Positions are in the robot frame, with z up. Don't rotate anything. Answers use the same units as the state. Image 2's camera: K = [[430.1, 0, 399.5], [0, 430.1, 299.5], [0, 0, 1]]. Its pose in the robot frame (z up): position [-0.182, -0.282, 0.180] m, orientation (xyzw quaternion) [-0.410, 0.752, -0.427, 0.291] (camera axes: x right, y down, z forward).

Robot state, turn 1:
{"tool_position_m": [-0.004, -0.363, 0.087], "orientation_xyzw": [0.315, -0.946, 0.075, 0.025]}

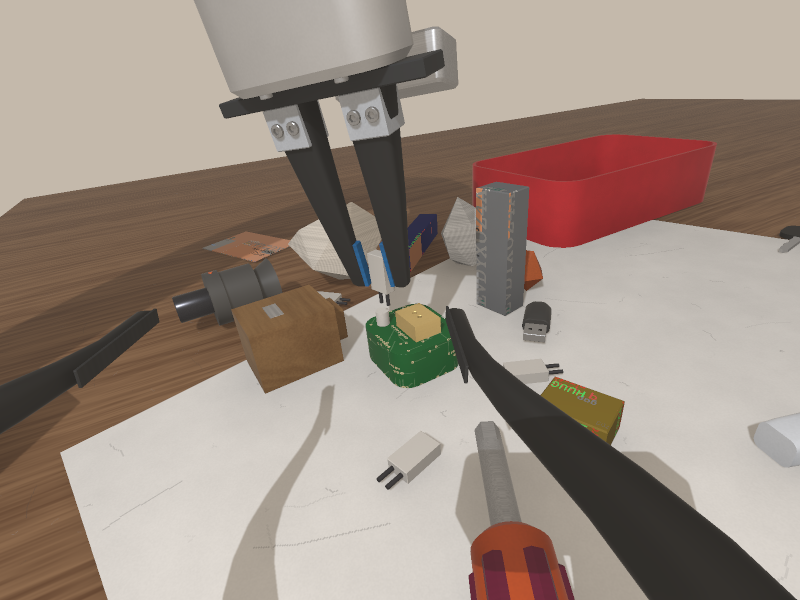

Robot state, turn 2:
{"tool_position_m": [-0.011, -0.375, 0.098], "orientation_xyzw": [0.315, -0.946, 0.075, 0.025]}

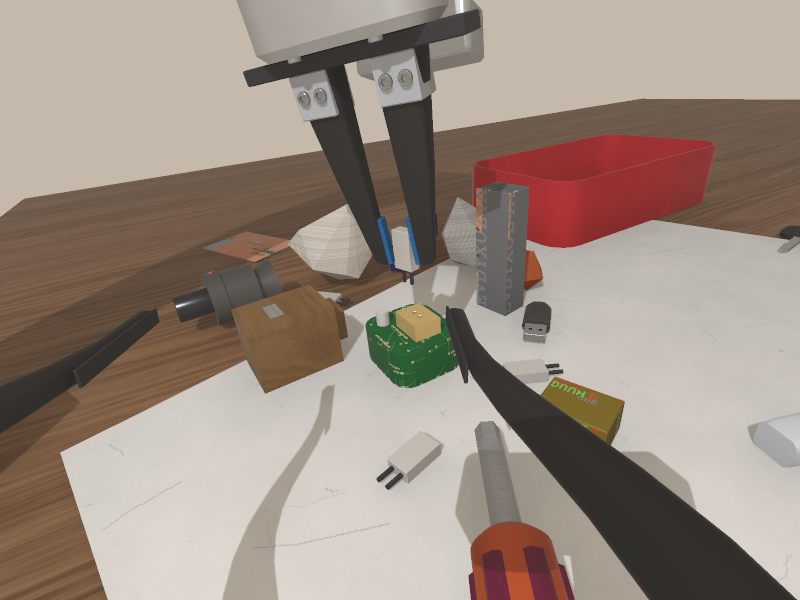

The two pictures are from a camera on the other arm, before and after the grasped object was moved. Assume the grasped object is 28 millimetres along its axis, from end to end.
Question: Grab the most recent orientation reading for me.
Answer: [0.315, -0.946, 0.075, 0.025]
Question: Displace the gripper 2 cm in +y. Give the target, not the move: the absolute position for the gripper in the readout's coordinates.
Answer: [-0.011, -0.355, 0.098]
